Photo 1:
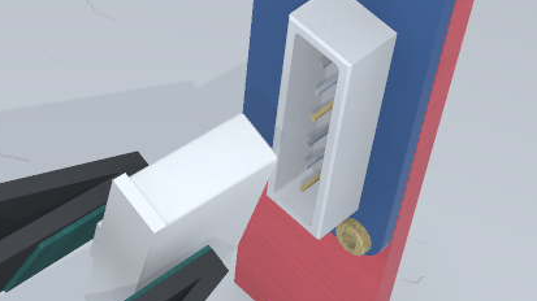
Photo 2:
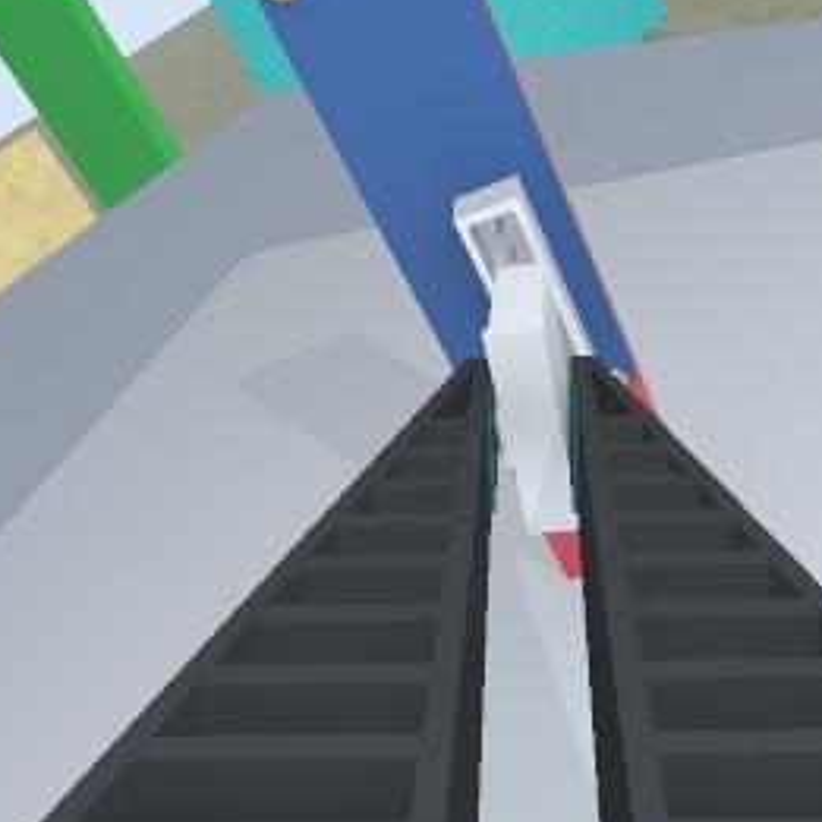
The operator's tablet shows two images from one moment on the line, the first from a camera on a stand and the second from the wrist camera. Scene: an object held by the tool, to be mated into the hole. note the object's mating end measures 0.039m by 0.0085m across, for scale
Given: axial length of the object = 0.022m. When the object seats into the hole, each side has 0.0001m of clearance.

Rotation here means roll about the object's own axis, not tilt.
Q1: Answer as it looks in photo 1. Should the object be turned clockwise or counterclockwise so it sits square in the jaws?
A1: clockwise

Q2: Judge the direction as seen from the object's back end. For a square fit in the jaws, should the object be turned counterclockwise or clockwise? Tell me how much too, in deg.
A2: clockwise, 9°

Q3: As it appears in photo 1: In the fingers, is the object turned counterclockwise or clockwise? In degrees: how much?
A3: counterclockwise, 9°

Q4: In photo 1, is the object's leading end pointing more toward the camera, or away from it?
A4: away

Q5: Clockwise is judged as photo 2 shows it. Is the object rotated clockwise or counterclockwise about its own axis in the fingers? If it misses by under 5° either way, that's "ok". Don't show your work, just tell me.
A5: counterclockwise
